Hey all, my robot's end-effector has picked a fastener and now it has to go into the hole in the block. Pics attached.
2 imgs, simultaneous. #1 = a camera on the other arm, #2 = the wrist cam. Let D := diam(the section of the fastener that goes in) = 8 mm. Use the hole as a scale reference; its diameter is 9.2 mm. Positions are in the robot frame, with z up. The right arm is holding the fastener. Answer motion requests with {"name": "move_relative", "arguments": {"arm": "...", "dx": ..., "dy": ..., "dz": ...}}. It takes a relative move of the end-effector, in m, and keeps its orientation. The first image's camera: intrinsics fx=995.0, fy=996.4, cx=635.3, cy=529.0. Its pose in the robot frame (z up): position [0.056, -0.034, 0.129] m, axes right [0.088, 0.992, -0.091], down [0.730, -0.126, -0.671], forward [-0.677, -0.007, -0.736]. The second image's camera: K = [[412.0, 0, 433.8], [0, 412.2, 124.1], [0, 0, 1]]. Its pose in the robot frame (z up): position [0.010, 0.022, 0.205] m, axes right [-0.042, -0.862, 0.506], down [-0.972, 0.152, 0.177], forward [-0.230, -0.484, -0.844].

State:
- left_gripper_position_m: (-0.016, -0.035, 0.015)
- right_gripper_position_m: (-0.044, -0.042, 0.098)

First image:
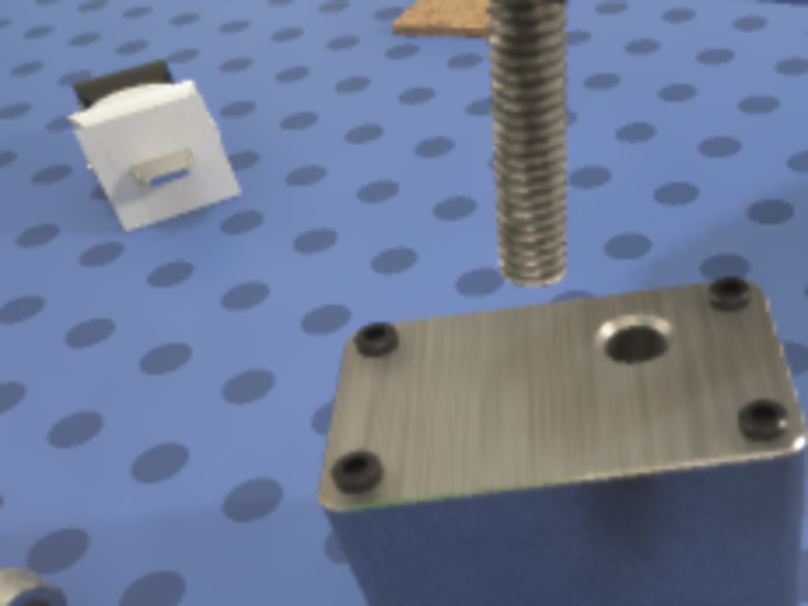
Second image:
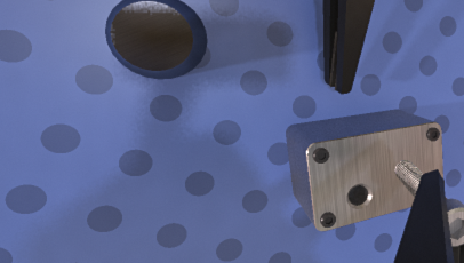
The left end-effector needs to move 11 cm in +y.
{"name": "move_relative", "arguments": {"arm": "left", "dx": 0.000, "dy": 0.110, "dz": 0.000}}
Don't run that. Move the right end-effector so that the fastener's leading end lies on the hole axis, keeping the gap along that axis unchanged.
{"name": "move_relative", "arguments": {"arm": "right", "dx": -0.017, "dy": 0.011, "dz": 0.000}}
